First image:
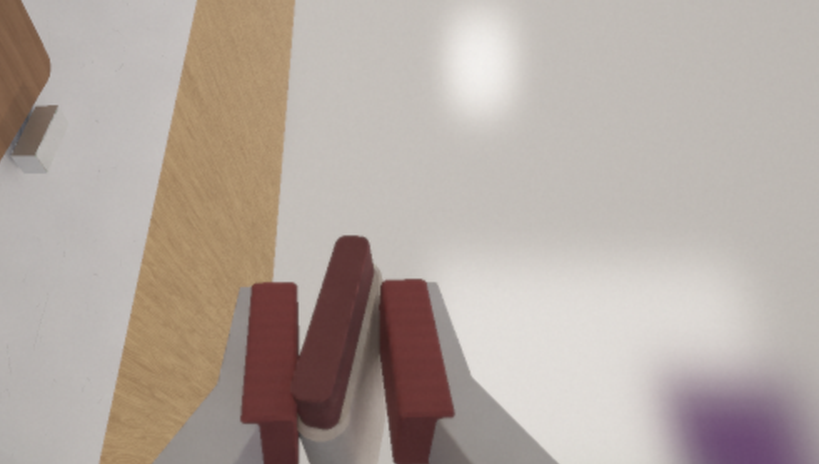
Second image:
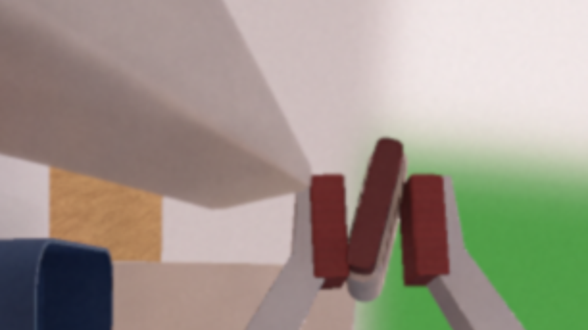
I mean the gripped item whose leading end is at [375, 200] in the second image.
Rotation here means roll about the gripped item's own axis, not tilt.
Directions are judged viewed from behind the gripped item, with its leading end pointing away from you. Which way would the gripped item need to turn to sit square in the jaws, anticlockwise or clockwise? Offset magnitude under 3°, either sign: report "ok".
Clockwise
